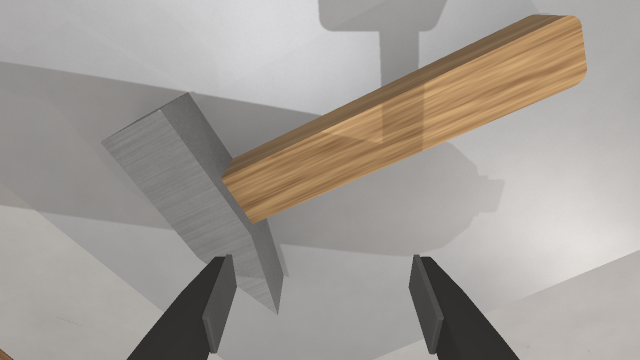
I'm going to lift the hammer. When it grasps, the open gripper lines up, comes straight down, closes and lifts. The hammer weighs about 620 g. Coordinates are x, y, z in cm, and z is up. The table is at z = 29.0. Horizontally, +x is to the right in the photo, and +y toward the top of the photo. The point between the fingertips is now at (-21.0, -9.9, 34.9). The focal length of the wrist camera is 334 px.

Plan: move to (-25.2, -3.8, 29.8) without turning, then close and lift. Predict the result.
The fingers miss it, and close on air.

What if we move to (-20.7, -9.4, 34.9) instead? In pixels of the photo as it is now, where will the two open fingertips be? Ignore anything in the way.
(241, 259) and (420, 259)
